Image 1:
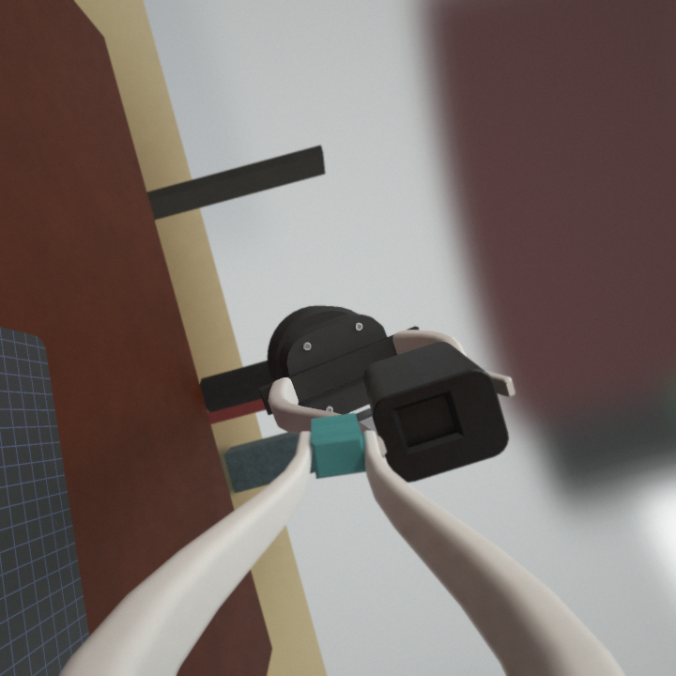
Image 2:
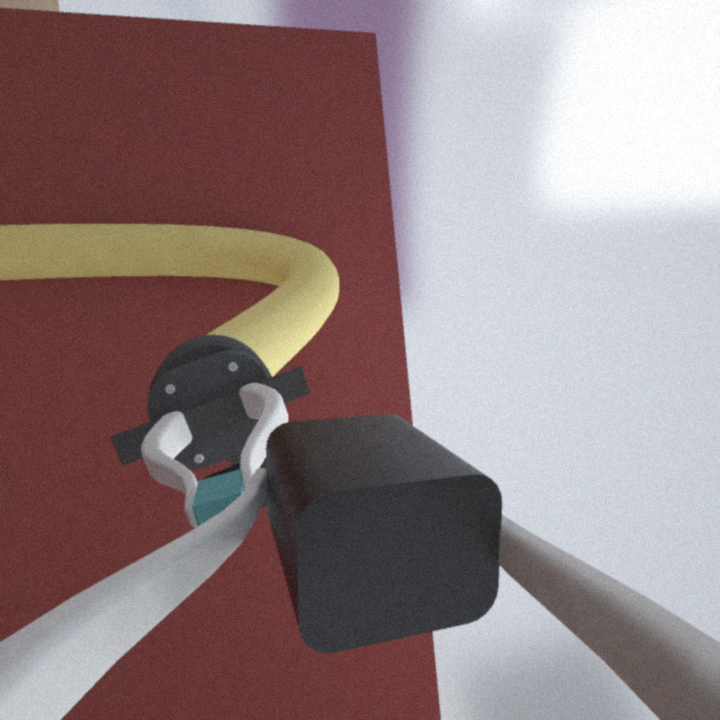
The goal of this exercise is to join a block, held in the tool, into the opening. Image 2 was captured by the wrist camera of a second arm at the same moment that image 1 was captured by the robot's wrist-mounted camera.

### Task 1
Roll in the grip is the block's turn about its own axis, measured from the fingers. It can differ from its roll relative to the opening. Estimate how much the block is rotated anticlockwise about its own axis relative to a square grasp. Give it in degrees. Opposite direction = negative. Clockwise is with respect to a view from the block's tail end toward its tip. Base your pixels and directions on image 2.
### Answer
+7
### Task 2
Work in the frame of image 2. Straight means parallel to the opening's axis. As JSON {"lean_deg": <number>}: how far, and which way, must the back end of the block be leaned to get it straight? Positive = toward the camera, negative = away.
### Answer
{"lean_deg": 3}
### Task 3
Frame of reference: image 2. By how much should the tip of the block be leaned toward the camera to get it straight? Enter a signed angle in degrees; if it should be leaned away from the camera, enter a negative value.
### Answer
-3°
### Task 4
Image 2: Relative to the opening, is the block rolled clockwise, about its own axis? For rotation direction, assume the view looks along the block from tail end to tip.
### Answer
Yes
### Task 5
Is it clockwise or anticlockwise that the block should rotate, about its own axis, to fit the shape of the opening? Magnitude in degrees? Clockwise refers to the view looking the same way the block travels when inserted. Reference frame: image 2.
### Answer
Anticlockwise, 11 degrees
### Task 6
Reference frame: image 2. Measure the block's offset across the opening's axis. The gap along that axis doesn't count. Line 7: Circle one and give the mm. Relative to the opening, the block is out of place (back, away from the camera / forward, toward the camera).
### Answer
Back, away from the camera, 2.1 mm
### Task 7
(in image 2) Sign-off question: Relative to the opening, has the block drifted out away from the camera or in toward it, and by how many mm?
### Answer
Out away from the camera, 2.1 mm
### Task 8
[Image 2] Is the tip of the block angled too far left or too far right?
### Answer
Too far left
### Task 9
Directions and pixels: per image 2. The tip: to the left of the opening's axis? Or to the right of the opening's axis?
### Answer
Left
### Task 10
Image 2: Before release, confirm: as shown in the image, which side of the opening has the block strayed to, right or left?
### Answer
Left
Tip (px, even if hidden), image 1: (335, 430)
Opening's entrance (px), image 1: (428, 423)
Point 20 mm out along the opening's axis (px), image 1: (441, 446)
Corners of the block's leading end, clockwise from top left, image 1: (314, 420), (352, 414), (355, 441), (317, 446)
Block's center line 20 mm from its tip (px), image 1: (338, 453)
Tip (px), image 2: (221, 518)
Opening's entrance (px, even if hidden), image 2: (327, 482)
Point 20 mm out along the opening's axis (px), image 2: (313, 460)
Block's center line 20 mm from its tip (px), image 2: (223, 493)
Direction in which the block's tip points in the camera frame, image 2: [0.23, 0.11, -0.97]
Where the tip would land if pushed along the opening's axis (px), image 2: (222, 529)
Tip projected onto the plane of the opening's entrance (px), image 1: (335, 422)
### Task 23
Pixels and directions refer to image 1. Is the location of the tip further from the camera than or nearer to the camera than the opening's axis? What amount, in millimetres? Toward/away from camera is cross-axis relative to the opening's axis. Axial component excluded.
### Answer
Nearer, 8.8 mm
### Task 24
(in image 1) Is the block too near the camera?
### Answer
Yes
